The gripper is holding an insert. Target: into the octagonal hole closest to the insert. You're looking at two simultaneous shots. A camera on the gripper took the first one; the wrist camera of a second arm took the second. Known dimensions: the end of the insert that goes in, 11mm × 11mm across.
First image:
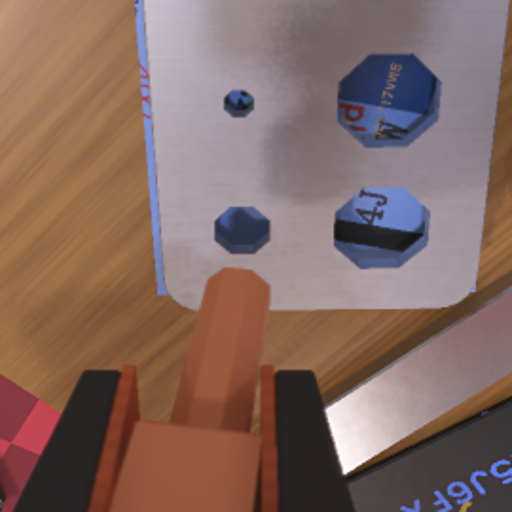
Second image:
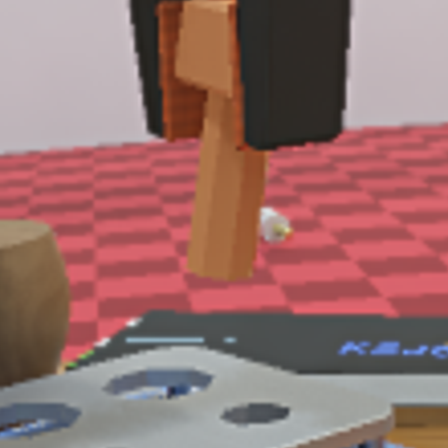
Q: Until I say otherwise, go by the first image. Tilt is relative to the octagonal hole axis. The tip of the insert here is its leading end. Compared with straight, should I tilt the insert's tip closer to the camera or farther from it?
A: Farther from the camera.

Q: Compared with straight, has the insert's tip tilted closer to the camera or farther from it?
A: Closer to the camera.

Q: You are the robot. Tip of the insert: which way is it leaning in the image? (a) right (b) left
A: a

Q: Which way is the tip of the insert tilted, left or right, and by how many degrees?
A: Right, 7 degrees

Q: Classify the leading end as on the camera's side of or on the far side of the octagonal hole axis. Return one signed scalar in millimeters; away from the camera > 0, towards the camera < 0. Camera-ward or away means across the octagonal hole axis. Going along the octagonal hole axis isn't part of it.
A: -6
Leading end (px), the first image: [238, 291]
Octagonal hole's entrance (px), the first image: [242, 230]
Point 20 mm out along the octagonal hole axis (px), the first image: [239, 293]
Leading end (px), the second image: [220, 271]
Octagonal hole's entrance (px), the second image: [255, 414]
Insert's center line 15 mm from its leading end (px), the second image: [231, 184]
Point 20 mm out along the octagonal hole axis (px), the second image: [249, 302]
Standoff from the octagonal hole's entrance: 27 mm
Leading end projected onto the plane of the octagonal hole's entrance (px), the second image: [229, 421]
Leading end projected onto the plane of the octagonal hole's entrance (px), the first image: [242, 208]

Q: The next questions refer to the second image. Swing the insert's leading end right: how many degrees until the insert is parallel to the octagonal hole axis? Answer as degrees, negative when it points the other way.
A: 10

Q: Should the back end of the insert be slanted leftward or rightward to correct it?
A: It should be slanted leftward.
